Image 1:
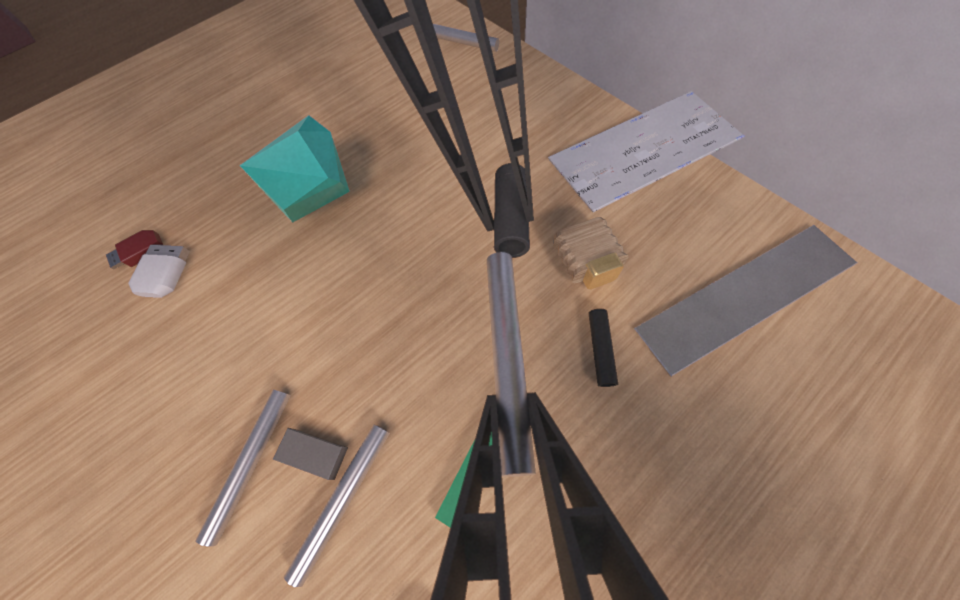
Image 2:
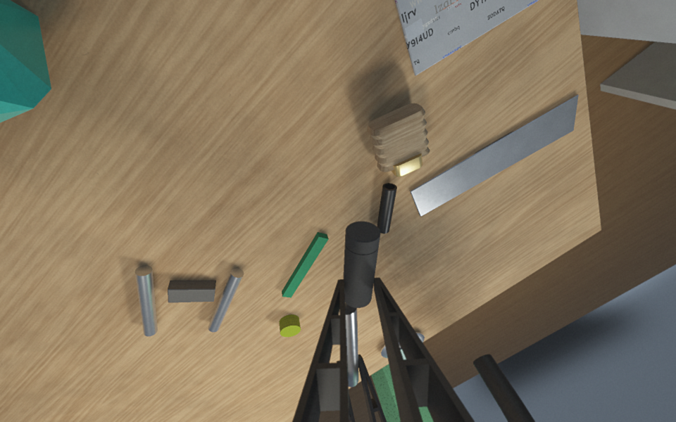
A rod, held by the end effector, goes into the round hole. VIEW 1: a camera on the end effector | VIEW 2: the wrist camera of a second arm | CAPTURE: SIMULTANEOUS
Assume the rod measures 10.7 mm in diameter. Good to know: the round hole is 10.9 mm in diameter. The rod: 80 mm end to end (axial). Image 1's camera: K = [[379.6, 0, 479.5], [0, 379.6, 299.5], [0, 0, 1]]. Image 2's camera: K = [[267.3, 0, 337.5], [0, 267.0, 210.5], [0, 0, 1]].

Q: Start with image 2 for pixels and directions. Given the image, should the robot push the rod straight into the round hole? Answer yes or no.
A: No. Tilt the rod's rear end 4.2° left, pivoting on its tip. Shift the rod 4.8 mm right and 2.0 mm farther from the camera. Then push it straight in.

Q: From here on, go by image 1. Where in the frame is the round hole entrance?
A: (511, 248)

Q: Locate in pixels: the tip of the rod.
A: (499, 259)

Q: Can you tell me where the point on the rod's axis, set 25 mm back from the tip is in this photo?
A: (504, 314)

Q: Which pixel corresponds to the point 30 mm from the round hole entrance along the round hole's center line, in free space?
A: (512, 312)

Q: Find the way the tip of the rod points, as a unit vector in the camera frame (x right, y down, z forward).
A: [-0.05, -0.88, 0.48]

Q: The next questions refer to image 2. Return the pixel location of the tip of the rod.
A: (347, 305)

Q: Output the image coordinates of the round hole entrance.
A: (356, 296)

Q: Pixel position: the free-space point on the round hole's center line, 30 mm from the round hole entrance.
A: (353, 330)

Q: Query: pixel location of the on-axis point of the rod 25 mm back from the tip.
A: (348, 333)

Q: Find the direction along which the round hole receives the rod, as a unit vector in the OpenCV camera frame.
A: [0.02, -0.84, -0.54]

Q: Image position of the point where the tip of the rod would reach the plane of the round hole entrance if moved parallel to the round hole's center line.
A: (347, 298)

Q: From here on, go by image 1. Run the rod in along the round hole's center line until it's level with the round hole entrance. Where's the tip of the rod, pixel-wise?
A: (499, 248)
